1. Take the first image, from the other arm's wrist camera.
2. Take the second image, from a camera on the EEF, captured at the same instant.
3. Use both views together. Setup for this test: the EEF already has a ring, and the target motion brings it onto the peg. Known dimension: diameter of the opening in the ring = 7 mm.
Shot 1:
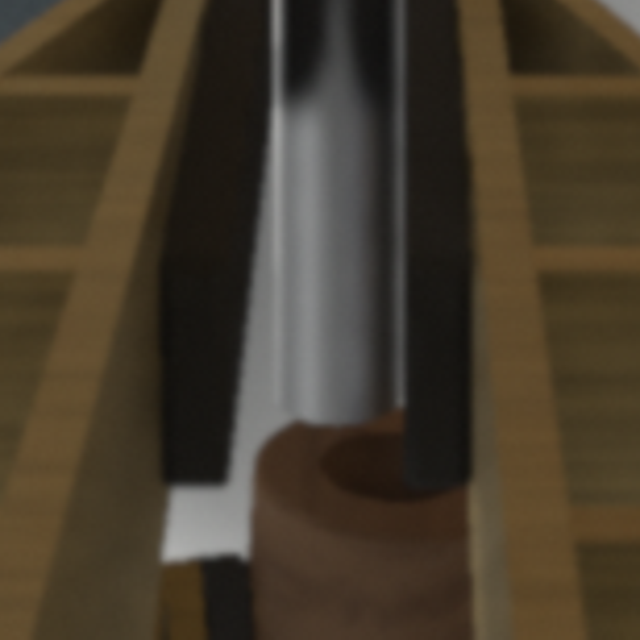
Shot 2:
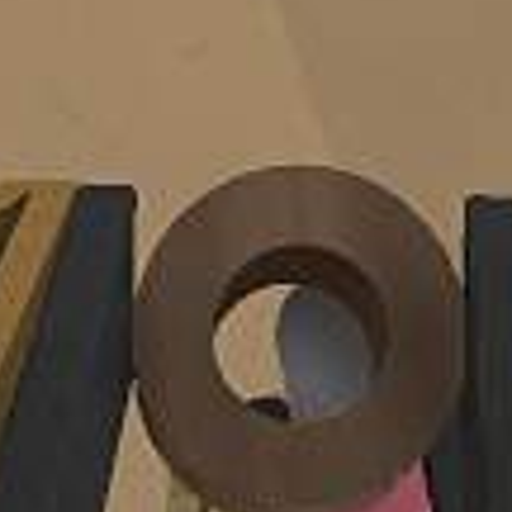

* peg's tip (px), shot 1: x=339, y=395
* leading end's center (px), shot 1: x=393, y=466
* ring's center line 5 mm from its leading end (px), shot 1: x=386, y=565
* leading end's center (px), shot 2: x=290, y=366
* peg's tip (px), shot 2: x=345, y=334
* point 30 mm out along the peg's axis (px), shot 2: x=342, y=226
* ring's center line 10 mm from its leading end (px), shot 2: x=300, y=333
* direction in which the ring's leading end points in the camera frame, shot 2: [-0.05, 0.35, 0.93]
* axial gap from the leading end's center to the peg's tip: 3 mm
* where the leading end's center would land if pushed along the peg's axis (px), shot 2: x=291, y=374
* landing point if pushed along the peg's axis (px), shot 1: x=392, y=407
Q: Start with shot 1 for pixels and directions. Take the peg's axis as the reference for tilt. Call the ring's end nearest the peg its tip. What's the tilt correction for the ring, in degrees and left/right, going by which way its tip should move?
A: 3° left
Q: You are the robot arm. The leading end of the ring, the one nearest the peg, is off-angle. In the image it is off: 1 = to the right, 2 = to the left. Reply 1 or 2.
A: 1
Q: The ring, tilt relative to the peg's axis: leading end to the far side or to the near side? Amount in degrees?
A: 0°
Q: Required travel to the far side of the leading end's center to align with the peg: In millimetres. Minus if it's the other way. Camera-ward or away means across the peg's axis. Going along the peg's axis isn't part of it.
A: 1
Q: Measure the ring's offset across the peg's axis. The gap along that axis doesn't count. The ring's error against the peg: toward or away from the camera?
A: Toward
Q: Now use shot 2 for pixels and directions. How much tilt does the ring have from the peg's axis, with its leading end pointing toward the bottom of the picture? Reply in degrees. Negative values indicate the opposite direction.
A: 1
